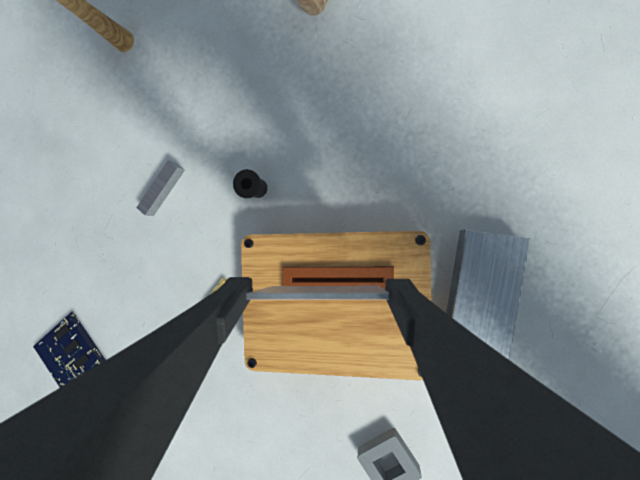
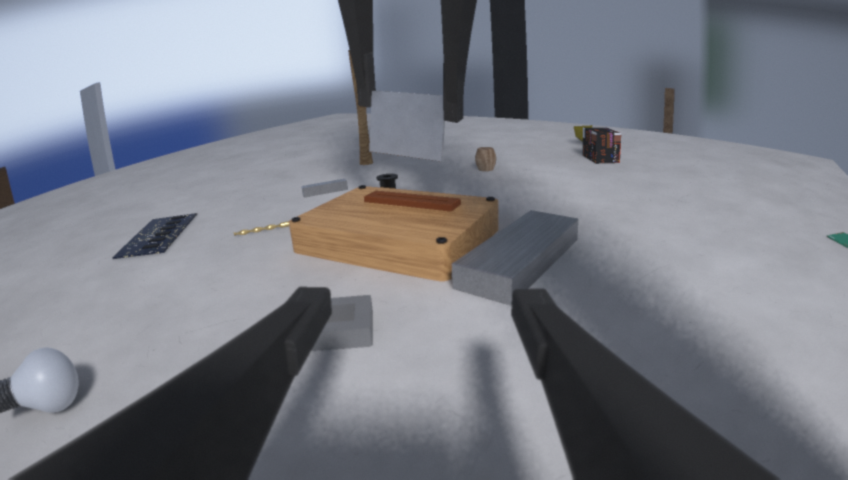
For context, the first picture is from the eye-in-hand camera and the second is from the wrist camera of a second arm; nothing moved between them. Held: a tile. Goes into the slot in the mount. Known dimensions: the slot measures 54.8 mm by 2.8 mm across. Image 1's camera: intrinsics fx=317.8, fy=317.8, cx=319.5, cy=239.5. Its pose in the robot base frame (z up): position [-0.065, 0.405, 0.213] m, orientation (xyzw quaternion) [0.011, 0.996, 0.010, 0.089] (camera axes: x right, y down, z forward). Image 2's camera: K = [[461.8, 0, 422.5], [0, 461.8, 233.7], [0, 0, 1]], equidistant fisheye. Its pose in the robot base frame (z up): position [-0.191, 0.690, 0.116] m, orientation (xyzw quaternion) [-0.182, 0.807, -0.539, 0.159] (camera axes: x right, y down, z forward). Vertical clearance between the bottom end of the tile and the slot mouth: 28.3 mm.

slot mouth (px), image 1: (336, 279)
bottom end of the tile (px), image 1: (324, 288)
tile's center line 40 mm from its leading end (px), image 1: (316, 295)
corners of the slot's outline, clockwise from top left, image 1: (291, 277), (383, 277), (383, 282), (291, 282)
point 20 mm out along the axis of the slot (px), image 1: (331, 285)
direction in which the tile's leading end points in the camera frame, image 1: [0.09, 0.08, 0.99]
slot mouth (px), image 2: (410, 197)
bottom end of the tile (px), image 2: (404, 156)
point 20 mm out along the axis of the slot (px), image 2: (408, 168)
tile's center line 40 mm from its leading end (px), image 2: (407, 95)
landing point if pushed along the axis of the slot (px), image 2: (407, 196)
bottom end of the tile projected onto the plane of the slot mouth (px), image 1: (332, 280)
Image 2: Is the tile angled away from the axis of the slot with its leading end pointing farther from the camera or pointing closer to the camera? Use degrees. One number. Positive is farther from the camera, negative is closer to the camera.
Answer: -2
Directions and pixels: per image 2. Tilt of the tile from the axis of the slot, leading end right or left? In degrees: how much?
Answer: left, 7 degrees
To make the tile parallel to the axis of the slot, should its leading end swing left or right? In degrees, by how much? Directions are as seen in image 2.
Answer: right, 7 degrees
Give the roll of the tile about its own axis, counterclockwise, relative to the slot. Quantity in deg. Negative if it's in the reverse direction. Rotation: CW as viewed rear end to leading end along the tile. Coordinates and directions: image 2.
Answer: 0
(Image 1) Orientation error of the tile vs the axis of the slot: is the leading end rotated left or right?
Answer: left
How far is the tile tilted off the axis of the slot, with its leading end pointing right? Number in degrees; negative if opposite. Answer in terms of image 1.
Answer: -5
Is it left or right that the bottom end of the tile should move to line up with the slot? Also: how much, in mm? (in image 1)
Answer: right, 2 mm
